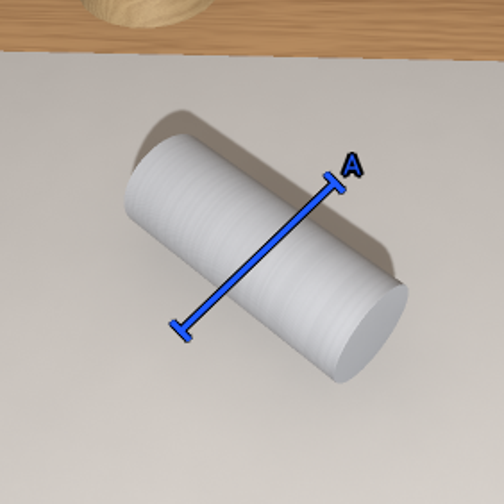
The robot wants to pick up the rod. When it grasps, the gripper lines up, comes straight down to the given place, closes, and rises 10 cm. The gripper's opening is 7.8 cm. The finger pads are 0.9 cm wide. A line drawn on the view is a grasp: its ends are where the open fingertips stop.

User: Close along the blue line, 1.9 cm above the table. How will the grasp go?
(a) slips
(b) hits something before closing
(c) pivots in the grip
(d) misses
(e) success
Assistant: e
